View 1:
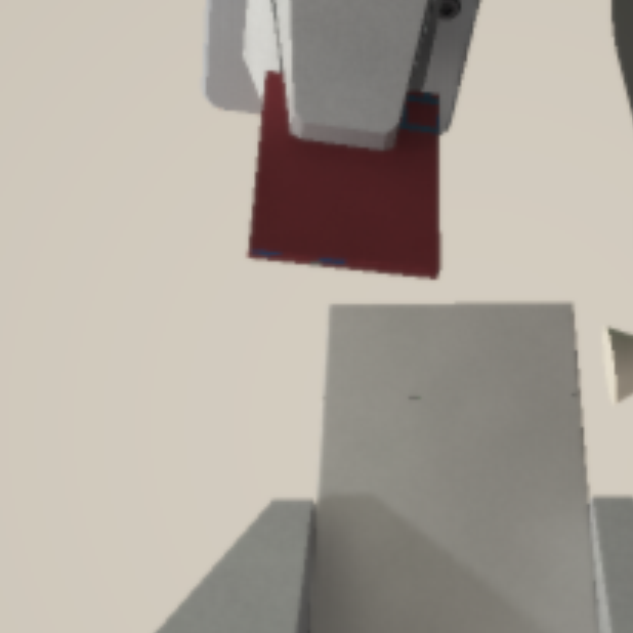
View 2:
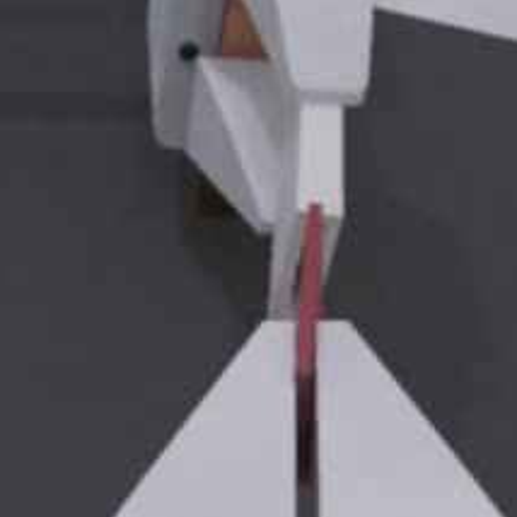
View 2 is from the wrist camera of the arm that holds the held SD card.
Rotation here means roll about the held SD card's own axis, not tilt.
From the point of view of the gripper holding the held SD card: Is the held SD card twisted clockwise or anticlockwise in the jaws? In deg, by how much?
0°

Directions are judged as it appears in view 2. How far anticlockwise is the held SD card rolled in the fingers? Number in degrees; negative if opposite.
0

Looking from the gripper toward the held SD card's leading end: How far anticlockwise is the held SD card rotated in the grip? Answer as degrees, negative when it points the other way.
0

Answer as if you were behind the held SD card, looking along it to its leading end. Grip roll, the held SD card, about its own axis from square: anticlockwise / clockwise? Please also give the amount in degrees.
0°
